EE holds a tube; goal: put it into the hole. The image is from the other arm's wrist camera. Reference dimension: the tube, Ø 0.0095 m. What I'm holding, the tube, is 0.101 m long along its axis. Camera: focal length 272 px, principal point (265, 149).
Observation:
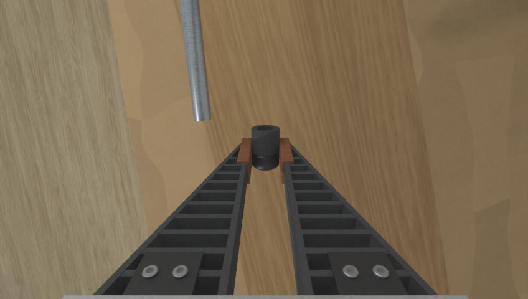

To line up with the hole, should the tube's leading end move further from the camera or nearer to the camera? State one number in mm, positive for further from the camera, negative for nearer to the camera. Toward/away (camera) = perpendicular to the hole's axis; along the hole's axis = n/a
4.8
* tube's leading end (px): (202, 119)
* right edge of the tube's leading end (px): (211, 118)
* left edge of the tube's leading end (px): (193, 119)
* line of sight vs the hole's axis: 76 degrees
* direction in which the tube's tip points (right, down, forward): [0.04, 0.95, 0.32]
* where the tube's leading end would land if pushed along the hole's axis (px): (203, 132)
